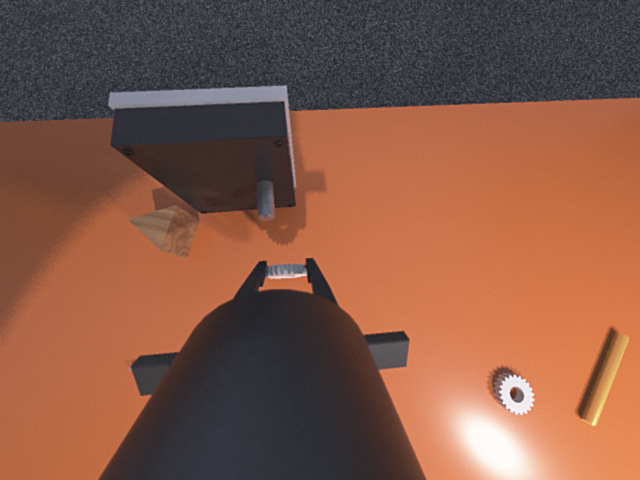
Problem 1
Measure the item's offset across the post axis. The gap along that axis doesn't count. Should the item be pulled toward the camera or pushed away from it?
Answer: pulled
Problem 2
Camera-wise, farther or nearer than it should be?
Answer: Farther
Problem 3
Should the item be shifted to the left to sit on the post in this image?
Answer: Yes
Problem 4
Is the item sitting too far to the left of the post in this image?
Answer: No
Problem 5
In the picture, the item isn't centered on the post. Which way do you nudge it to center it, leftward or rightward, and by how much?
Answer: Leftward, 12.4 mm
